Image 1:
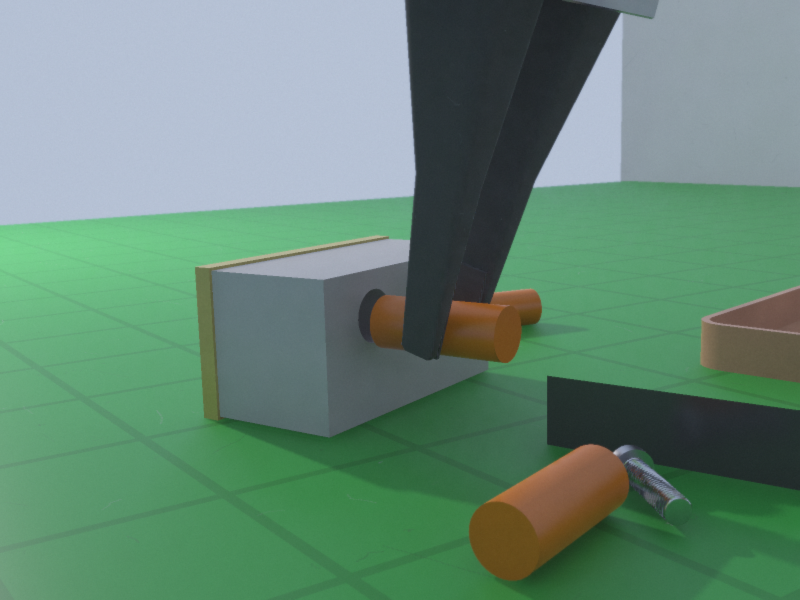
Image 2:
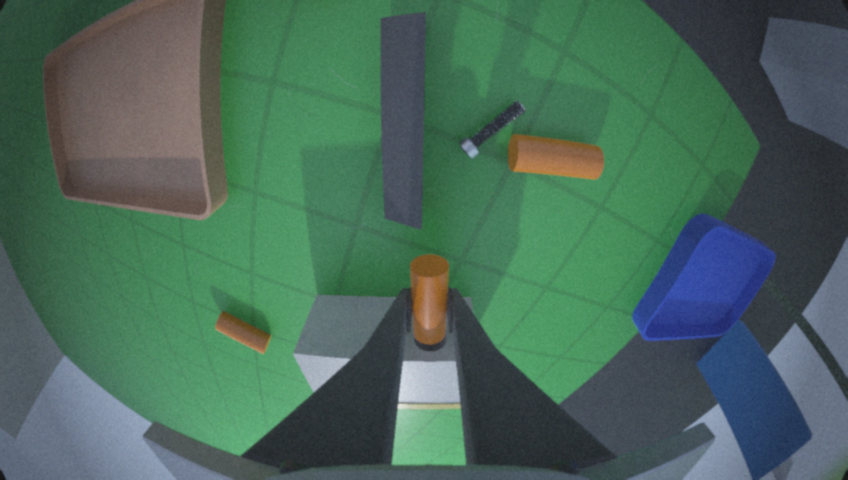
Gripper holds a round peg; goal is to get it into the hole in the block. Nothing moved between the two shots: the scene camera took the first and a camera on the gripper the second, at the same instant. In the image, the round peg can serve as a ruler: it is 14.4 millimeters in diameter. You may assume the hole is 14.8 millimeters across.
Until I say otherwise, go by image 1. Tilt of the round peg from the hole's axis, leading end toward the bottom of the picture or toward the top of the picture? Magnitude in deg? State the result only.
0.0°
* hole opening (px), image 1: (374, 315)
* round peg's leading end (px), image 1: (385, 321)
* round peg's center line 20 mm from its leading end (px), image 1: (448, 328)
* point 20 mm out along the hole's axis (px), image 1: (436, 322)
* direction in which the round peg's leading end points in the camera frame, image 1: [-0.83, -0.08, 0.55]
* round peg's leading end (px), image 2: (429, 332)
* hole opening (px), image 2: (430, 338)
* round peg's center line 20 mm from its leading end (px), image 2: (429, 299)
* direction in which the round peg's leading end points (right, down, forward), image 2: [0.01, 0.85, 0.52]
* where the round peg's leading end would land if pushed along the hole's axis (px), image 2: (429, 336)
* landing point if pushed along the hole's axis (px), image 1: (375, 320)
